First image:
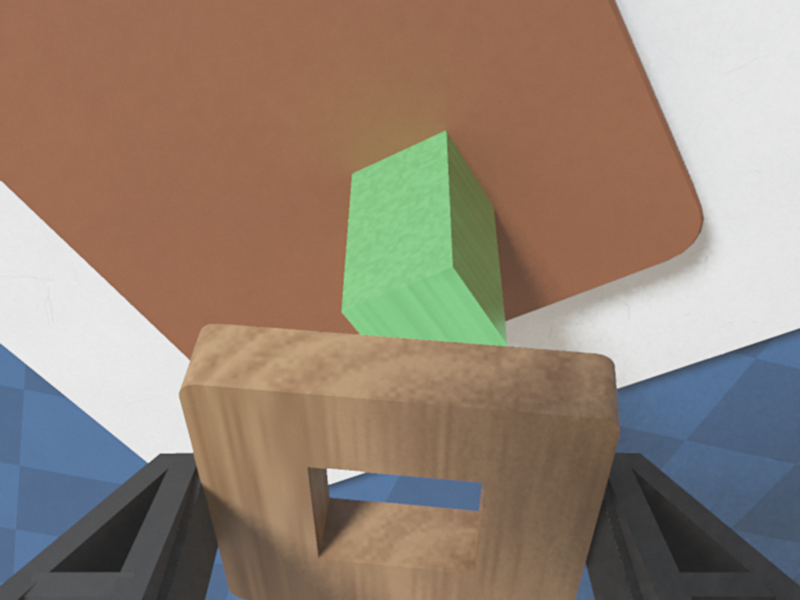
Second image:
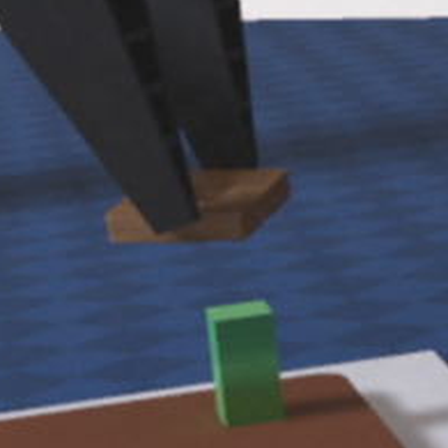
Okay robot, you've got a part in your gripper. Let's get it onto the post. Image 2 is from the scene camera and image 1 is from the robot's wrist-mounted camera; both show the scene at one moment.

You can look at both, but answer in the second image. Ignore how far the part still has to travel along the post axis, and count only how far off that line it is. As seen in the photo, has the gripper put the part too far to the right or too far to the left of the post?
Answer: It has put it too far to the left.
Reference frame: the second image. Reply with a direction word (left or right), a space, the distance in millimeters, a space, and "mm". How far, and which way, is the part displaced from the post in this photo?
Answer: left 6 mm
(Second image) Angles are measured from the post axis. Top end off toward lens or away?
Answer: toward
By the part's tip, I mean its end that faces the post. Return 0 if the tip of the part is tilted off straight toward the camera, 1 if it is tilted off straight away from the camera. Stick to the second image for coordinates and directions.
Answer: 1
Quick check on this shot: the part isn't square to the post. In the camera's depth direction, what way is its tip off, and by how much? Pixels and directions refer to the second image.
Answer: Away from the camera, 6°
